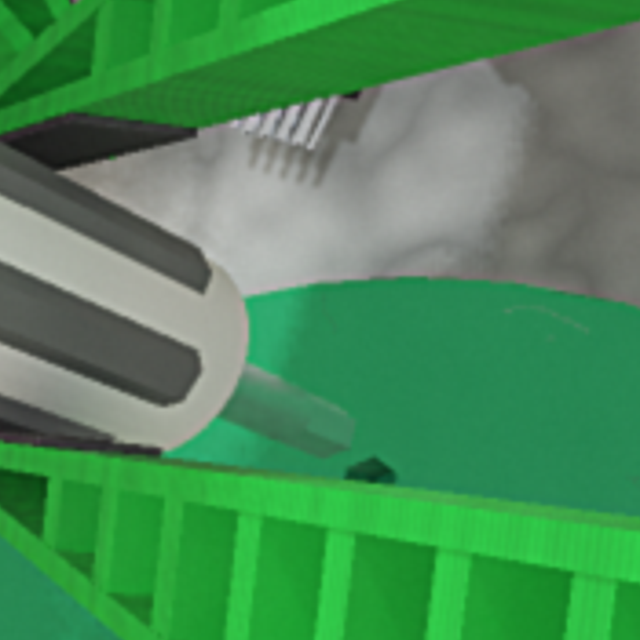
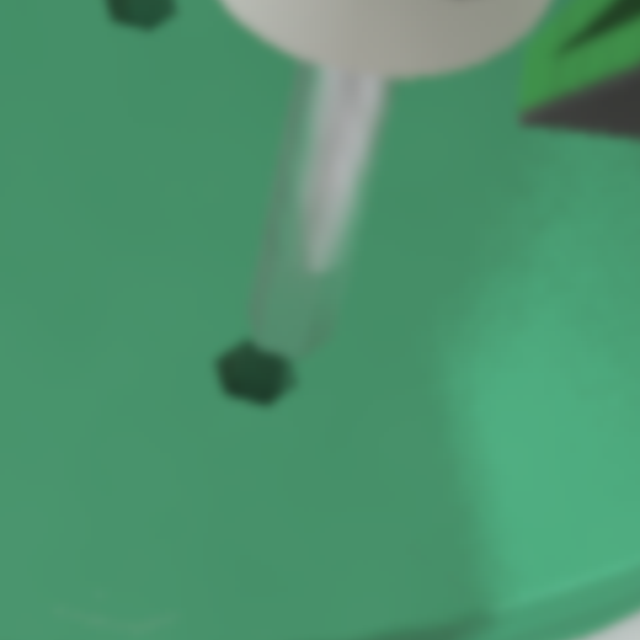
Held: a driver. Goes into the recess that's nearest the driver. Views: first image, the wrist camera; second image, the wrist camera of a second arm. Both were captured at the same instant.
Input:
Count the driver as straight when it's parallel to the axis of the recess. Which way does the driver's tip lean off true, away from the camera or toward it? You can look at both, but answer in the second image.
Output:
Away
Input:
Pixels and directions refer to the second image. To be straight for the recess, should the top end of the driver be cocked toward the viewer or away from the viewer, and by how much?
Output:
Away from the viewer, 2.5°
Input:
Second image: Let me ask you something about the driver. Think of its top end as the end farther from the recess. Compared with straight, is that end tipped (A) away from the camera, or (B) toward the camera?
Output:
B
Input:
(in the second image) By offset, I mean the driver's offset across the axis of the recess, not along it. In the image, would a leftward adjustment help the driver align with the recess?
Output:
Yes
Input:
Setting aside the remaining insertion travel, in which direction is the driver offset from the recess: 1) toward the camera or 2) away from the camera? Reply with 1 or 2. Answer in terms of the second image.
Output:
1
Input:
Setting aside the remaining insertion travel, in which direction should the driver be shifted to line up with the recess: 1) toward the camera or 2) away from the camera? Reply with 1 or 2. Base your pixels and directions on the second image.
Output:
2
